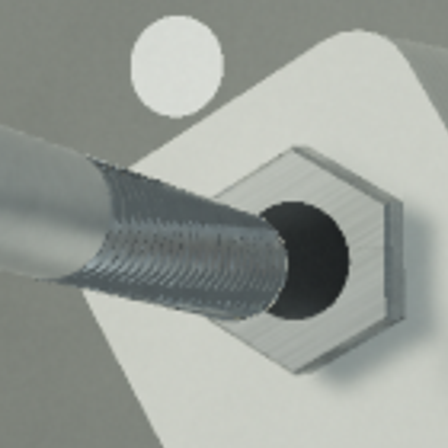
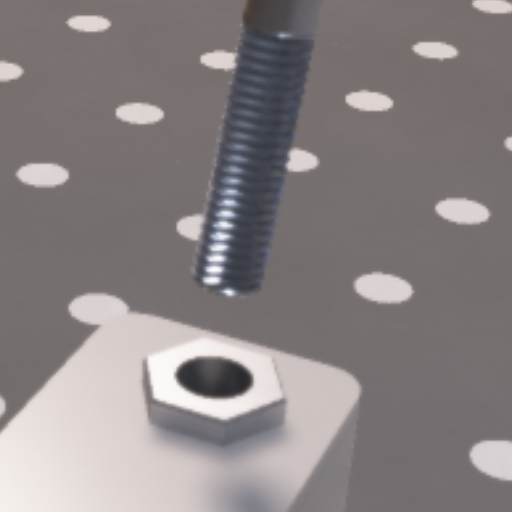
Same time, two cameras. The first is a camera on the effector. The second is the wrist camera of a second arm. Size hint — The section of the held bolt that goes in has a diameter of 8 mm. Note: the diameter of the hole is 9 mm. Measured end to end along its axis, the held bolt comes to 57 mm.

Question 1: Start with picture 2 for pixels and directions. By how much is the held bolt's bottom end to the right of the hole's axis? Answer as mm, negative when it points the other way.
0.4

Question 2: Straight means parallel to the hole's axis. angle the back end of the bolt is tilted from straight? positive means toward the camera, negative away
-5°

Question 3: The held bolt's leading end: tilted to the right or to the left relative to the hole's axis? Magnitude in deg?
6° left

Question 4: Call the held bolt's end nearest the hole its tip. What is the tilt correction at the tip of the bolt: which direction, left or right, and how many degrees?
Right, 6°
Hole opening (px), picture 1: (293, 260)
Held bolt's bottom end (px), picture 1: (236, 266)
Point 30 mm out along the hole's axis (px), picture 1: (125, 272)
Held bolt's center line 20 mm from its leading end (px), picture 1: (118, 232)
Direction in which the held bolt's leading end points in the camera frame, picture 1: [0.44, 0.15, 0.89]
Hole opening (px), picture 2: (214, 377)
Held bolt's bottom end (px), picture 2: (226, 281)
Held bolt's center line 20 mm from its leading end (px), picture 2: (261, 111)
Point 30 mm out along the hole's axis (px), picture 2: (235, 136)
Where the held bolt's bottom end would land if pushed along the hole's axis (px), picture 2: (217, 380)
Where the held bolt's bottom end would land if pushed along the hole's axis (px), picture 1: (301, 262)

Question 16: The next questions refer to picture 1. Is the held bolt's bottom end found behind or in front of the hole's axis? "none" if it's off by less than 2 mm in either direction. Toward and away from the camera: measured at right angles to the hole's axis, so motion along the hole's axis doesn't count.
none
